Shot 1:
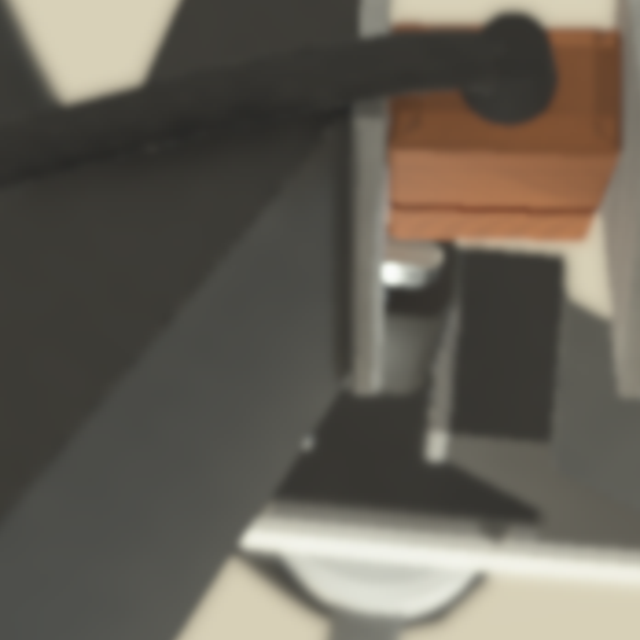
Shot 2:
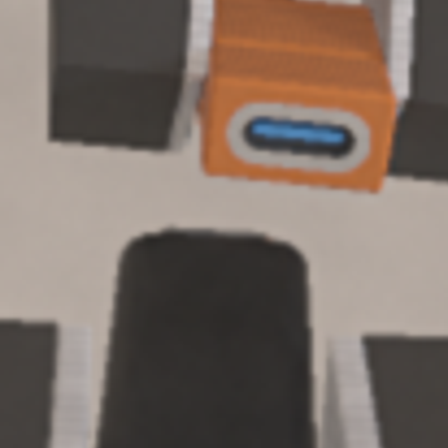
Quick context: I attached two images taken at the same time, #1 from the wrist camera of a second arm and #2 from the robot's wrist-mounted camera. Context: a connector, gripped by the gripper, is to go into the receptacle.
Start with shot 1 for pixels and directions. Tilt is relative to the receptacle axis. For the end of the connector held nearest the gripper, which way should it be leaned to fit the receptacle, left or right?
right
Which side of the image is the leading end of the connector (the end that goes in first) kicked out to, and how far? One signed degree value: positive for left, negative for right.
-2°
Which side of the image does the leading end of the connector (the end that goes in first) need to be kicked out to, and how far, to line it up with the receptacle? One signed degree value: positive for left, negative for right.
2°
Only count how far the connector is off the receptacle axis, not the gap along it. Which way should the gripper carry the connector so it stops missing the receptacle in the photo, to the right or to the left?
It should carry it to the right.
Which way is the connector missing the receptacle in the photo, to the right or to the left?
It's missing it to the left.
